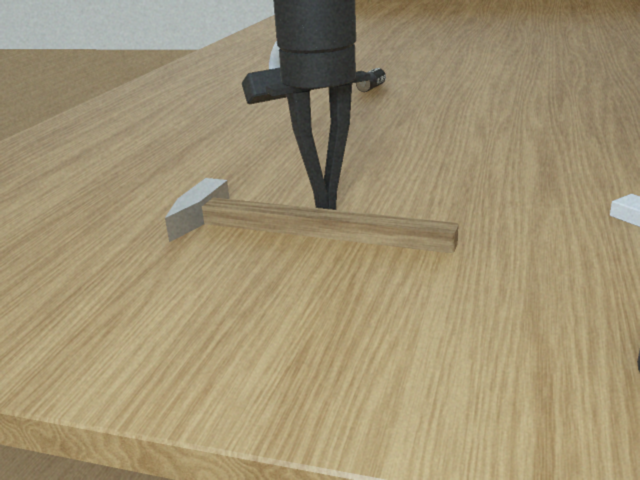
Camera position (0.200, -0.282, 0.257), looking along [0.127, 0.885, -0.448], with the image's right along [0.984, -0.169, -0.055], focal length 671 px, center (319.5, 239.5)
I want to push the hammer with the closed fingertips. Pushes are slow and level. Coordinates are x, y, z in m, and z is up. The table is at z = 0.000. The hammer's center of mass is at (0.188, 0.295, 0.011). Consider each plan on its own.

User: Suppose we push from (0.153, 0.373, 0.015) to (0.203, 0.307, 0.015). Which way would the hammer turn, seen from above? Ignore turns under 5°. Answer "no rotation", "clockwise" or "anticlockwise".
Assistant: clockwise

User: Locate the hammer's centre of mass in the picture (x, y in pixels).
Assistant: (215, 207)

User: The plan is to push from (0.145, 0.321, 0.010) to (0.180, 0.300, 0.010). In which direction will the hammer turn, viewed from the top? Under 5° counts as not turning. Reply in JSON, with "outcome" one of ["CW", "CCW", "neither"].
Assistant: {"outcome": "neither"}

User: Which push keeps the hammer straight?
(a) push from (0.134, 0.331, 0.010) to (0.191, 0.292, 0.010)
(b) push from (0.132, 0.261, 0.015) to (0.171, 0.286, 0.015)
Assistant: (a)
